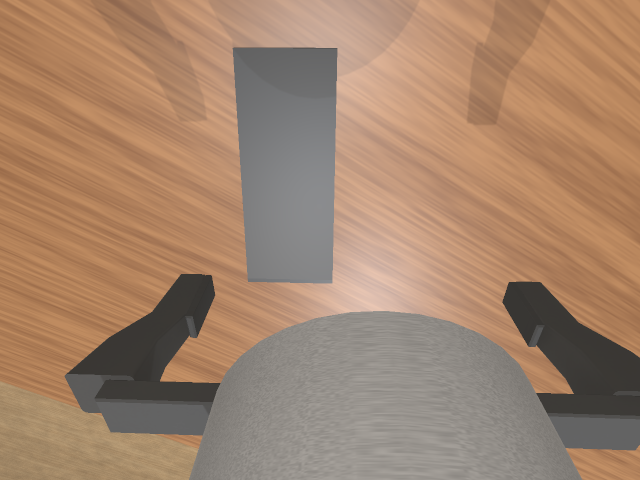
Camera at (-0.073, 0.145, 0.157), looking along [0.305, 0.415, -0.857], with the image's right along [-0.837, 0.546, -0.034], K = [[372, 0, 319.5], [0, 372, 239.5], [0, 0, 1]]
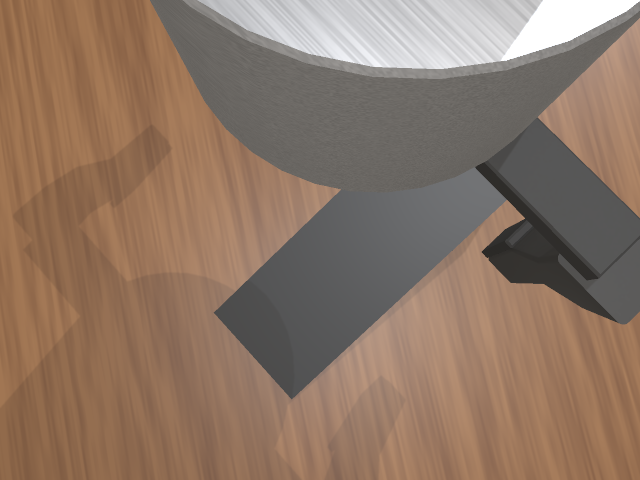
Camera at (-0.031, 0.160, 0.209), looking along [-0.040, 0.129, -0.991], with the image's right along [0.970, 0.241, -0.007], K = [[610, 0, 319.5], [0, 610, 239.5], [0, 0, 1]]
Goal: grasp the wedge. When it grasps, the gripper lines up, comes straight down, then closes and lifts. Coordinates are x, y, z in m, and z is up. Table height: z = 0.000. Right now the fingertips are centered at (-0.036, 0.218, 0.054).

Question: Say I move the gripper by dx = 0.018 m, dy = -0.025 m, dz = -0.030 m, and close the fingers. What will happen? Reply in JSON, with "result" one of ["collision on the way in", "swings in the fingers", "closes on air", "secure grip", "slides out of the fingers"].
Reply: {"result": "closes on air"}

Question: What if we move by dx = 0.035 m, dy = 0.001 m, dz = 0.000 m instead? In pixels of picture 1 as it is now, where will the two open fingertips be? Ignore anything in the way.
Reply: (146, 324) and (413, 332)

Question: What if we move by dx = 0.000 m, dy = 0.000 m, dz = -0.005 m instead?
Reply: (217, 277) and (499, 283)
